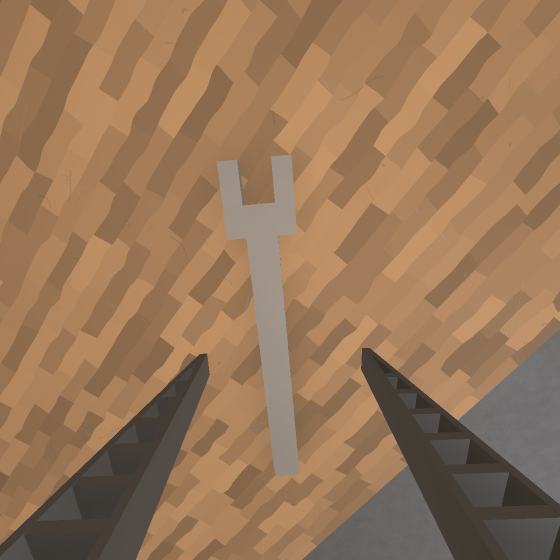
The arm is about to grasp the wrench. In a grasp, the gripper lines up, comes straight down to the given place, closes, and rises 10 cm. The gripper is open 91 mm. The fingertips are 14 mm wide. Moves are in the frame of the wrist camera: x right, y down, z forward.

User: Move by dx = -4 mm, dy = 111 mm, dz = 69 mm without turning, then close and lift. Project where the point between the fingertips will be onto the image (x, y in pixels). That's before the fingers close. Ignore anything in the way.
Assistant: [278, 466]

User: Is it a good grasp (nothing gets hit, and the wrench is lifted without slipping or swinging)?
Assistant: No.
